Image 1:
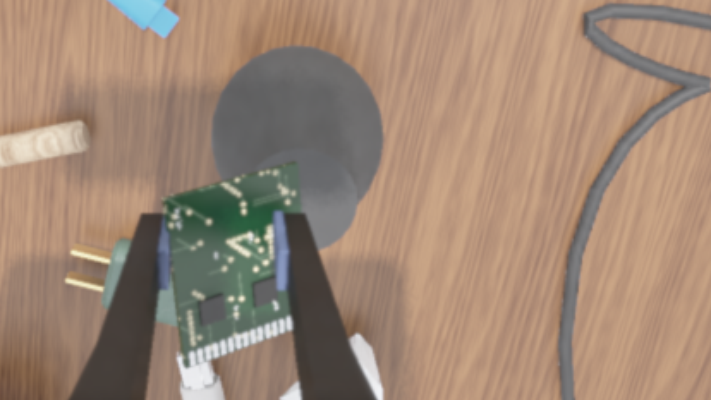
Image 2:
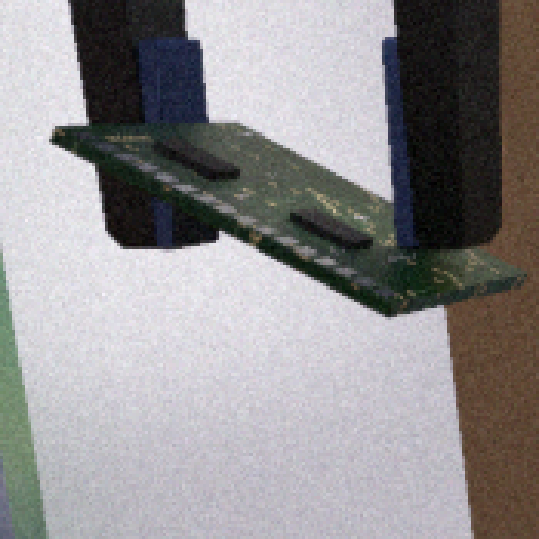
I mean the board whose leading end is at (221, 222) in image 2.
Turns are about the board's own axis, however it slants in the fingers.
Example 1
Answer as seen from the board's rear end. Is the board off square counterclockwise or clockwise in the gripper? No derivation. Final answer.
Counterclockwise

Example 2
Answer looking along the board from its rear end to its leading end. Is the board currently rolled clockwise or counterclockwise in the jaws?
Counterclockwise

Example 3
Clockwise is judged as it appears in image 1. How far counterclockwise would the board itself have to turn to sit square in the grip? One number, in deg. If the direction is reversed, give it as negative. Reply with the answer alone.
-28
